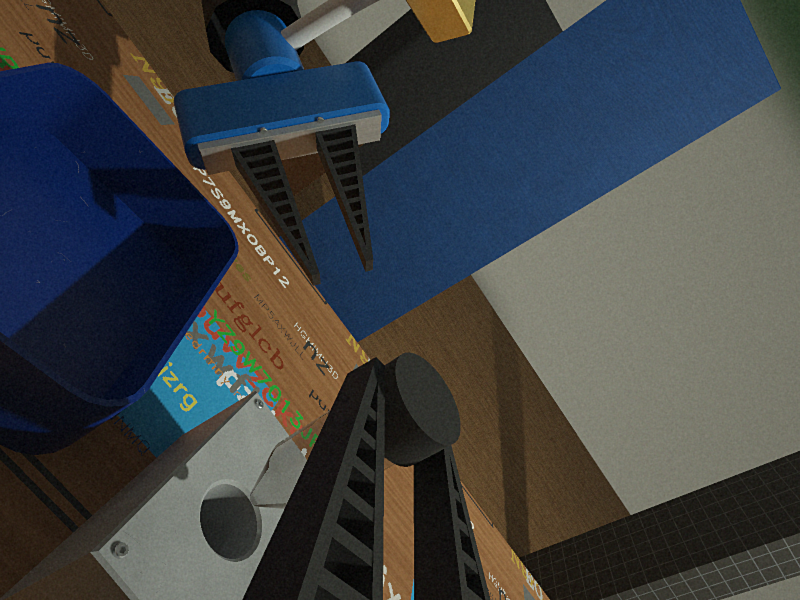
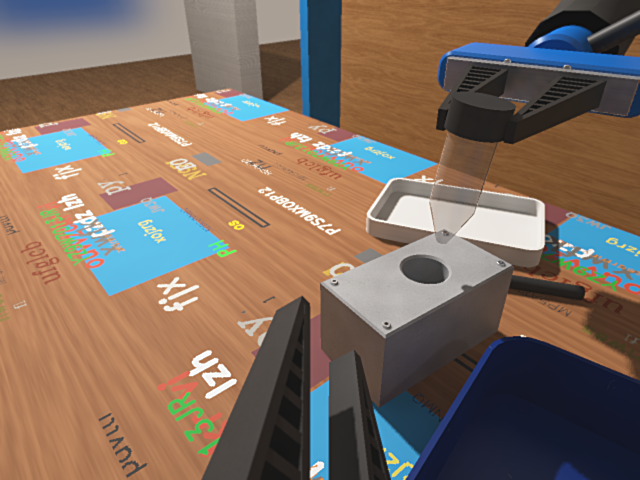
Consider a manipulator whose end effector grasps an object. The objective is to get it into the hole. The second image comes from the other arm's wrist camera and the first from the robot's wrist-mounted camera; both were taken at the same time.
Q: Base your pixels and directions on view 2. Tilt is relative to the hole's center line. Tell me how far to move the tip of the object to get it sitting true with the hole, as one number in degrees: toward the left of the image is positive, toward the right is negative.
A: -7°
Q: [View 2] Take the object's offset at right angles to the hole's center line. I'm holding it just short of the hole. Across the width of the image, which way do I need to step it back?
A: To the left.
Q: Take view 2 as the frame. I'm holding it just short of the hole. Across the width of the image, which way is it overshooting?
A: To the right.
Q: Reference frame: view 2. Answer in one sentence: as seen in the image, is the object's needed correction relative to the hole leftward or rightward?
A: Its needed correction is leftward.
